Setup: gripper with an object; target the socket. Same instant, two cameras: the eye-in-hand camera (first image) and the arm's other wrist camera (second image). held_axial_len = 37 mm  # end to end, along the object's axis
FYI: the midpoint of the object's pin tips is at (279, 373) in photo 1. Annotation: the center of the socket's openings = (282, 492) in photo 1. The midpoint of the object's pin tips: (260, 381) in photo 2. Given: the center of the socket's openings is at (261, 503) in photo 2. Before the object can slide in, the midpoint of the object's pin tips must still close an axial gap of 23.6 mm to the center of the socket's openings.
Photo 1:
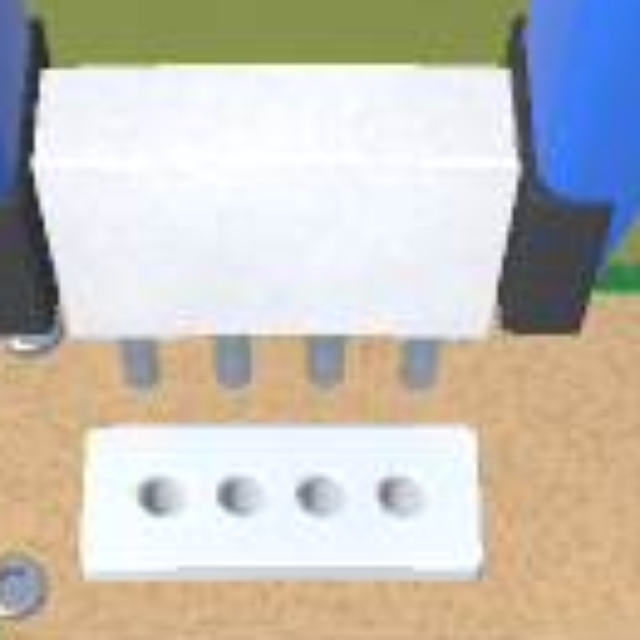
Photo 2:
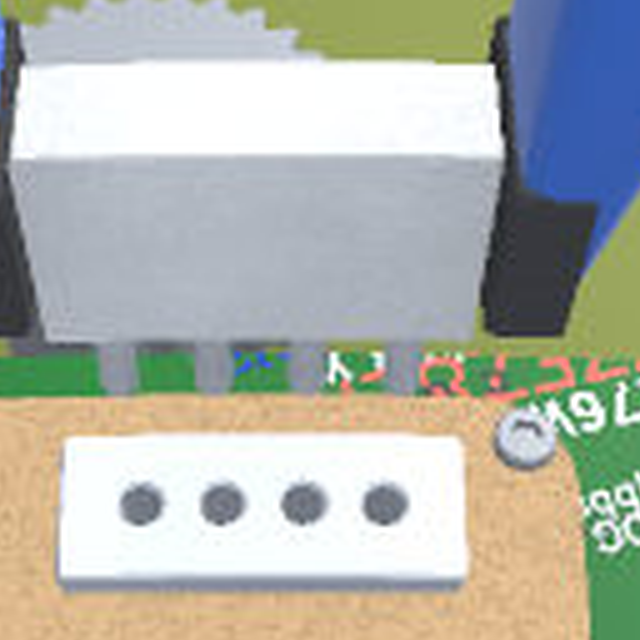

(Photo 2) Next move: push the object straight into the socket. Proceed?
Yes. It's lined up and straight, so guide it straight in.

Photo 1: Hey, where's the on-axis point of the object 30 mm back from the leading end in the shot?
(277, 168)

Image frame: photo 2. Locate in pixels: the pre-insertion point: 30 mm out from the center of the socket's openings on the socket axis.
(258, 343)

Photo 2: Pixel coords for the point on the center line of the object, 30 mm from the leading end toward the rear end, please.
(256, 168)

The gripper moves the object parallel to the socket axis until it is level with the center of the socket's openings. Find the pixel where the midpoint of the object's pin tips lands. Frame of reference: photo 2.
(262, 502)

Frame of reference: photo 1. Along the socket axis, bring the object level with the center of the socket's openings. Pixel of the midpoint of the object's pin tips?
(281, 493)
